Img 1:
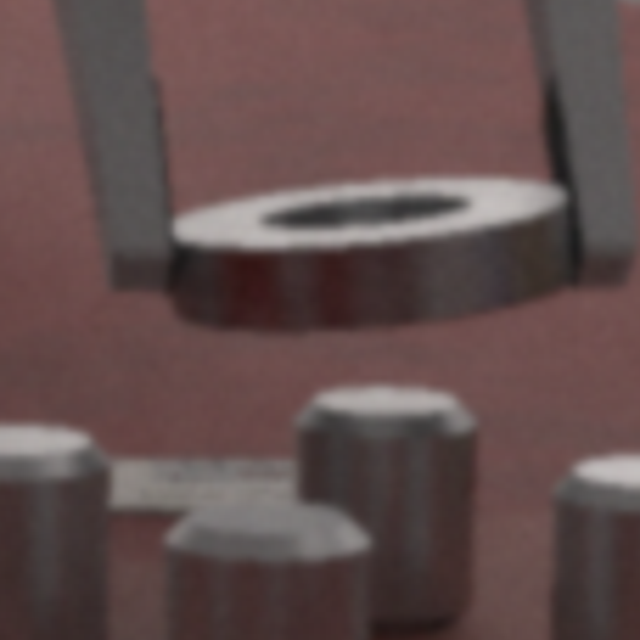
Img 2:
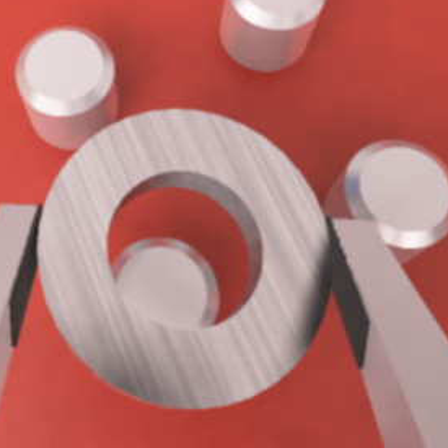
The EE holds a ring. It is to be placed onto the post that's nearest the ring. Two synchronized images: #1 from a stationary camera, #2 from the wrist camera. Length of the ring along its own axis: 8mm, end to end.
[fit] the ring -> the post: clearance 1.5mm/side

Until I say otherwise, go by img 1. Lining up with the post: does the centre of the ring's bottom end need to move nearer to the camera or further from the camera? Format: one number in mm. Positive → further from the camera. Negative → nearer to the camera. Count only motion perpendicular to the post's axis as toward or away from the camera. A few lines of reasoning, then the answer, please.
Bottom at [373, 296], post at [386, 400]
Gap along the axis ≈ 11.0 mm
Pushed straight on, it lands at [371, 406]
Its miss has a component of 6.2 px nearer to the camera
Scale that way ≈ 1.77 px/mm
Offset = 6.2 / 1.77 = 3.5 mm
So: 3.5

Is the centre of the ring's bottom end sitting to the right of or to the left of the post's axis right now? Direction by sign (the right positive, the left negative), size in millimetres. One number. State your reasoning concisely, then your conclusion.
Bottom at [373, 296], post at [386, 400]
Gap along the axis ≈ 11.0 mm
Pushed straight on, it lands at [371, 406]
Its miss has a component of 14.4 px to the left
Scale that way ≈ 10.07 px/mm
Offset = 14.4 / 10.07 = 1.4 mm
So: -1.4

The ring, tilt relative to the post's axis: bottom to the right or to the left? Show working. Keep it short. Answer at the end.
Bottom at [373, 296]
10 mm back along its center line: [364, 196]
If it were straight, that would be at [375, 196]
The difference has a component of 10.2 px to the left
At about 10.11 px/mm, that's 10.2 / 10.11 = 1.0 mm
Its top leans asin(1.0 / 10) = 6° that way, so its bottom points to the right
So: right
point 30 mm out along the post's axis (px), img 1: [390, 101]
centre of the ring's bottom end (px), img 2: [176, 258]
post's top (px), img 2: [161, 292]
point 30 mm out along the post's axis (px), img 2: [164, 252]
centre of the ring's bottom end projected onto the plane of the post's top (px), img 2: [174, 272]
